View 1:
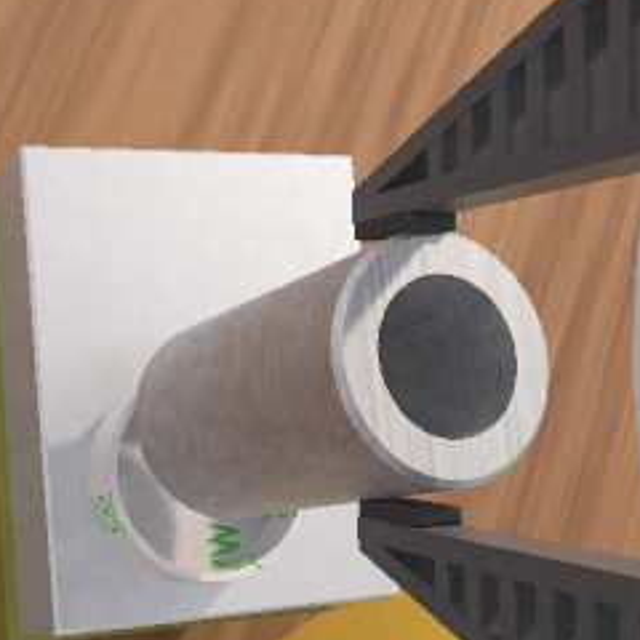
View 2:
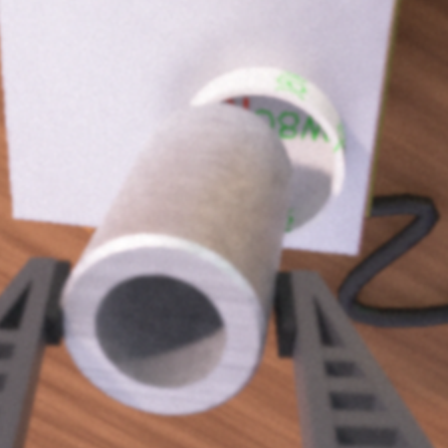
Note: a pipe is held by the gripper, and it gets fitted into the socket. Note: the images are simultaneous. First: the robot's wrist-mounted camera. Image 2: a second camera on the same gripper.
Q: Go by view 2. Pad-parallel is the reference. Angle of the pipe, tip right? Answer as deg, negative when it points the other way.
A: 9

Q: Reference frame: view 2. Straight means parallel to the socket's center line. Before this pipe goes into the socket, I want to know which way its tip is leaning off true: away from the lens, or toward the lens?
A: Away from the lens

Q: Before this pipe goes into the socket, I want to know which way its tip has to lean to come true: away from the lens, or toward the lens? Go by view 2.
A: Toward the lens

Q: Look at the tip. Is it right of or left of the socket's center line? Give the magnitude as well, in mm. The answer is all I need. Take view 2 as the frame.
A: 7.1 mm left

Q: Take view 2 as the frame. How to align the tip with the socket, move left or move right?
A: right
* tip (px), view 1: (225, 419)
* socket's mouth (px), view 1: (212, 471)
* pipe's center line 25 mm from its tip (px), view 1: (311, 394)
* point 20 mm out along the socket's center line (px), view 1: (268, 458)
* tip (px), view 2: (214, 177)
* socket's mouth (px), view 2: (256, 168)
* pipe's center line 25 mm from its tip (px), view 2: (194, 236)
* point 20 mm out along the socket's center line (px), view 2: (243, 218)
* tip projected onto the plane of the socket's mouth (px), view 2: (219, 163)
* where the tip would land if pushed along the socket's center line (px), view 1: (210, 423)

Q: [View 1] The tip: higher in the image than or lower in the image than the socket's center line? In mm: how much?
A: 6.9 mm higher
